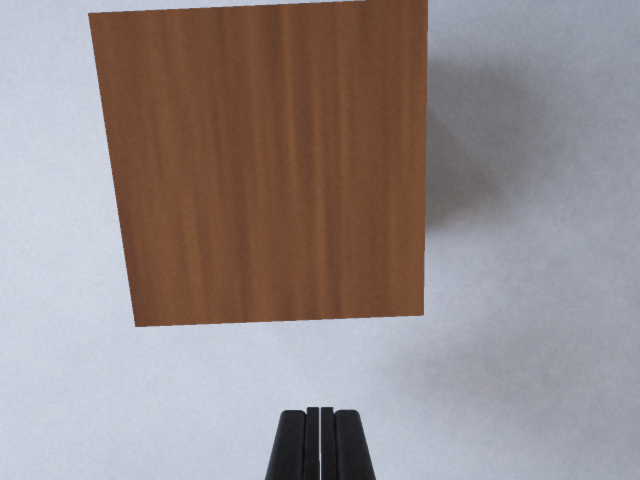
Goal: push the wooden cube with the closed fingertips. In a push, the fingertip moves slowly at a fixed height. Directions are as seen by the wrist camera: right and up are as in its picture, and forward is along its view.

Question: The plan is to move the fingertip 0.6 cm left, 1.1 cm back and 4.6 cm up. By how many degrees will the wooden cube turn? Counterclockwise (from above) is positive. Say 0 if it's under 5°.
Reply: 0

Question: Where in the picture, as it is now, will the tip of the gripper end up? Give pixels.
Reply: [285, 202]
